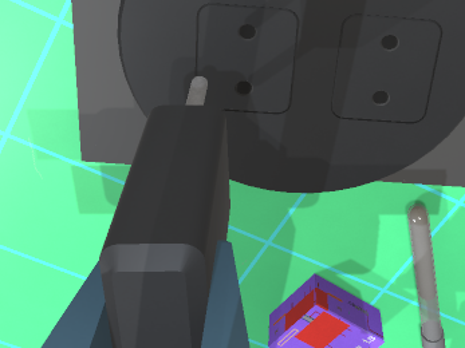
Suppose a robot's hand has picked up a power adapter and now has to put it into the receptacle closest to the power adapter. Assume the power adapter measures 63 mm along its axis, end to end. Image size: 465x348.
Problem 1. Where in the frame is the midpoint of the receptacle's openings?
(245, 60)
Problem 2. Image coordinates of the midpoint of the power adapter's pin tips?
(201, 111)
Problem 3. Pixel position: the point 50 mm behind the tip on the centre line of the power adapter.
(168, 268)
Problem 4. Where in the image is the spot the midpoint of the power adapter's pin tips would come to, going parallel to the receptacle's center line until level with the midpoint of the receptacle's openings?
(208, 84)
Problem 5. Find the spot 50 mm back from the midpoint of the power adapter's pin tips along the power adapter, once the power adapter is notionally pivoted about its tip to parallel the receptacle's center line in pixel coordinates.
(165, 271)
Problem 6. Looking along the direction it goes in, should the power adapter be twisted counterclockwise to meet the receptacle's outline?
No.
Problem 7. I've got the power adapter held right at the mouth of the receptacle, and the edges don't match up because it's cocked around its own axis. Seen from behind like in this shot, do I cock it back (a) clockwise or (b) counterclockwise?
a
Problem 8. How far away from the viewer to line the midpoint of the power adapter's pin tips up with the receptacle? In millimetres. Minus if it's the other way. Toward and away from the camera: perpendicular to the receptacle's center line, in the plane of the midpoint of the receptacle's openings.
-10.3
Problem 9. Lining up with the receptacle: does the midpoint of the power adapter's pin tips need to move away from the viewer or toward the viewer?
Toward
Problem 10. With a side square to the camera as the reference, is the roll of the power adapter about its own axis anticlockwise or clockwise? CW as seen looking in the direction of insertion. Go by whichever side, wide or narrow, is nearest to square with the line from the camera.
Anticlockwise
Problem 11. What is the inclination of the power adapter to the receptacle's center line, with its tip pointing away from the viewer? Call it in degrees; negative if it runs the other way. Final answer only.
1
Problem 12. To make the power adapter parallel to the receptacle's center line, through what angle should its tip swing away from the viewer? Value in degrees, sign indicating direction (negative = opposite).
-1
